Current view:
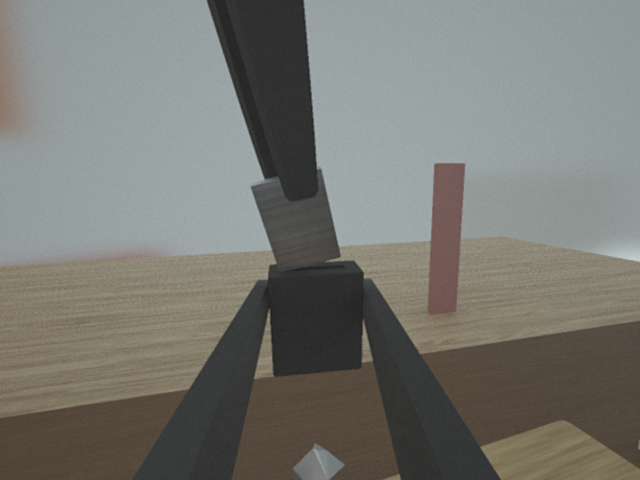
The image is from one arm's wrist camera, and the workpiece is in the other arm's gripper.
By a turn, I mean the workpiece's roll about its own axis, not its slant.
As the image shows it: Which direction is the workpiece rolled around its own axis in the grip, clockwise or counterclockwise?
Clockwise

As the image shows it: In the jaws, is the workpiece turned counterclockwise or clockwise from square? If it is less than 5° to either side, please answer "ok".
Clockwise

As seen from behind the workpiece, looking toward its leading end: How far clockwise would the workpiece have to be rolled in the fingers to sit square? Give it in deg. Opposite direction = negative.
-26

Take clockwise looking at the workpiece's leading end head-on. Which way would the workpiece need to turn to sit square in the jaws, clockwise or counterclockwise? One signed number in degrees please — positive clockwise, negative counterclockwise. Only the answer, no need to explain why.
26
